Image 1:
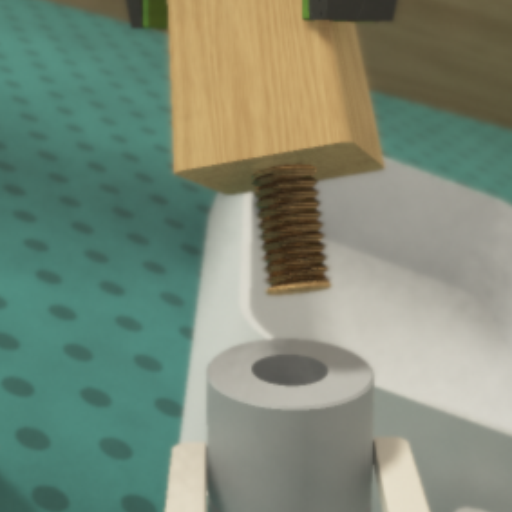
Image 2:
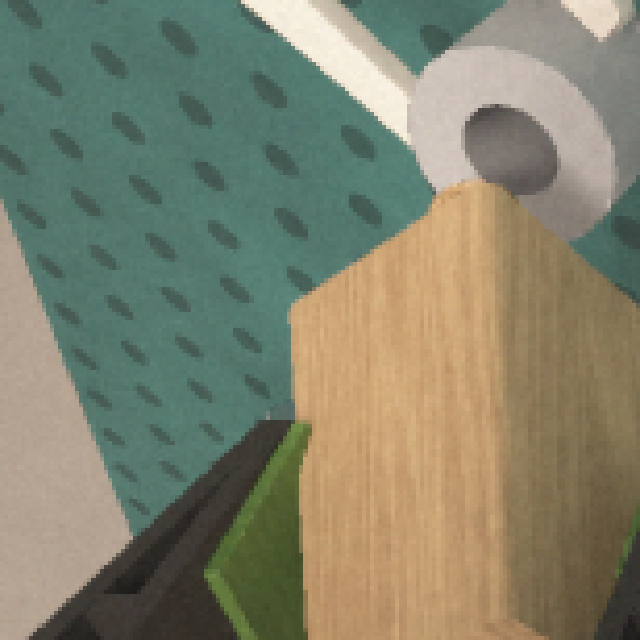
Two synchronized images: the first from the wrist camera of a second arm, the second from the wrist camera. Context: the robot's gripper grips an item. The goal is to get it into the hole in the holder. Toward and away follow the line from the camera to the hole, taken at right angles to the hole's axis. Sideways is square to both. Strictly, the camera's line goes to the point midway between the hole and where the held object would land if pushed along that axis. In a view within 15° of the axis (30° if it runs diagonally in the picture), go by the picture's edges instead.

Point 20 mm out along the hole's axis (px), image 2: (431,229)
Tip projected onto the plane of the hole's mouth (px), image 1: (298,363)
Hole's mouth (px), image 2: (510,151)

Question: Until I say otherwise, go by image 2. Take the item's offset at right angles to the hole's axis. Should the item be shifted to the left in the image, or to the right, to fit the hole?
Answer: It should be shifted to the left.

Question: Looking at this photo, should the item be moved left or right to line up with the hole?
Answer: It should be moved left.
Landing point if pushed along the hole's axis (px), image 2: (520,171)
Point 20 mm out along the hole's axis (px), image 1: (290,237)

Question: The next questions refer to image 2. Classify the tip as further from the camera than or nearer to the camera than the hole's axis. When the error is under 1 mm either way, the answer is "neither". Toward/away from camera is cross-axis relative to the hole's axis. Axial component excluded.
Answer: Further

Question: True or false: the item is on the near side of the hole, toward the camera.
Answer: False

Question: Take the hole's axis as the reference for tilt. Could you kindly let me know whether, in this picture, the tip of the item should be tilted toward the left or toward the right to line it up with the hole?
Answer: The tip should be tilted toward the right.

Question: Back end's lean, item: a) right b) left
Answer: a
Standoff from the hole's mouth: 11 mm
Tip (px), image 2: (478,214)
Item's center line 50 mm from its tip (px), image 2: (492,556)
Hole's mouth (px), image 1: (289,369)
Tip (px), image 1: (299,291)
